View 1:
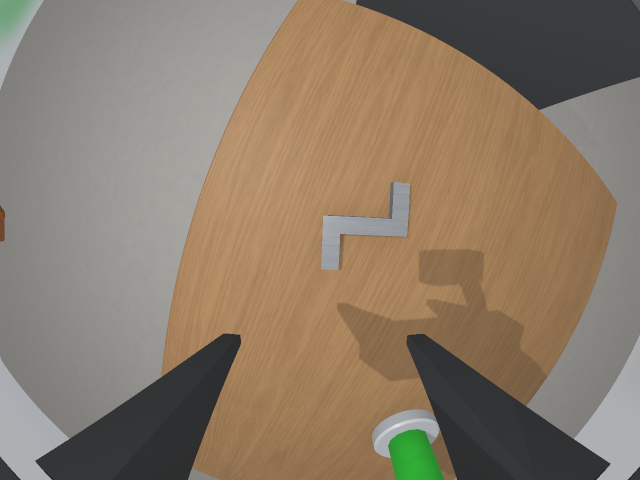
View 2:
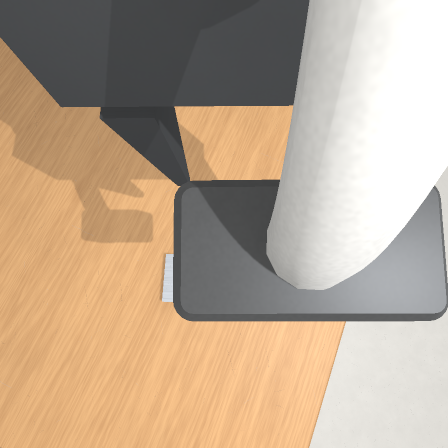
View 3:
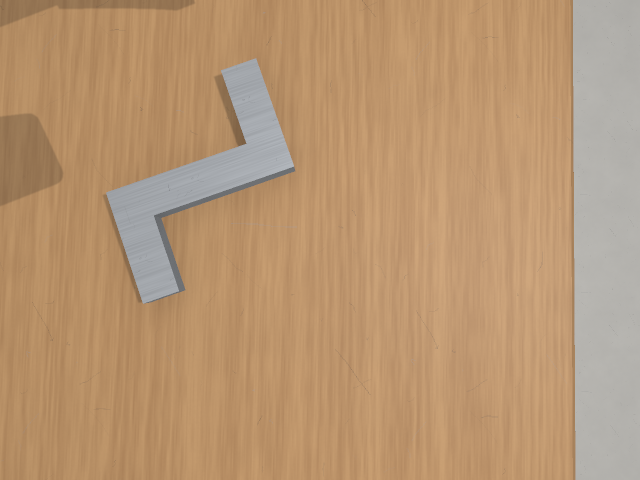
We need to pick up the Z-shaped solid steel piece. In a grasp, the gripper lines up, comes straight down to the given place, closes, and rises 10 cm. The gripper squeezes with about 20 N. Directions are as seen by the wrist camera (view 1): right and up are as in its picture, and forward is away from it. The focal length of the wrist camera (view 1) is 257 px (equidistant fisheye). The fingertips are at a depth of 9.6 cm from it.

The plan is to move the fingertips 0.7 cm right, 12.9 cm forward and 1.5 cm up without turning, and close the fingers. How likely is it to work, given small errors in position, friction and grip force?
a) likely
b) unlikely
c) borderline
c

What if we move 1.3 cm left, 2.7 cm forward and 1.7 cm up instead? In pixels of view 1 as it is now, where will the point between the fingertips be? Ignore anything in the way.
(296, 288)

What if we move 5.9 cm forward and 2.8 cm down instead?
(322, 346)

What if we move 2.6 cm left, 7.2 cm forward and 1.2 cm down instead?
(284, 317)

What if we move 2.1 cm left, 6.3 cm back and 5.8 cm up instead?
(194, 124)

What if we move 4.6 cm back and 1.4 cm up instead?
(327, 365)

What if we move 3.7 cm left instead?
(233, 338)

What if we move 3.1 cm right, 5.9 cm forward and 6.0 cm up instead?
(372, 208)
